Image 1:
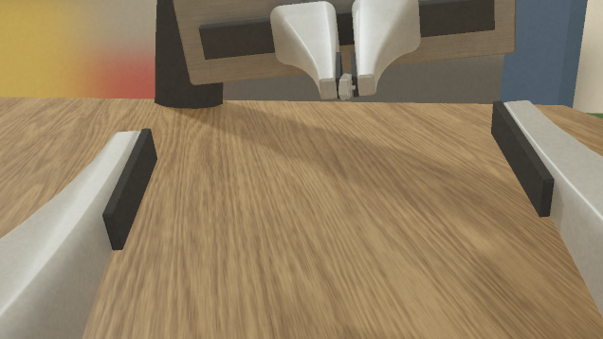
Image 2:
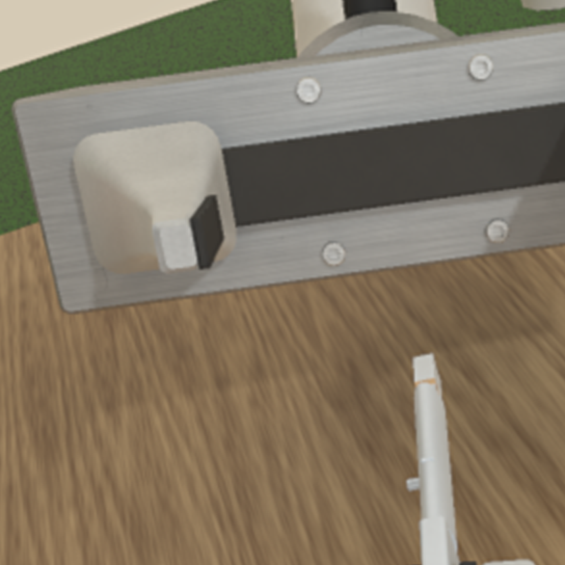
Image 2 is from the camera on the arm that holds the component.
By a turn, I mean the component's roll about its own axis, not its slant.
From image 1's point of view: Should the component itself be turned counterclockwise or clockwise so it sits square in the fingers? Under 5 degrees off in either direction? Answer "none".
Counterclockwise
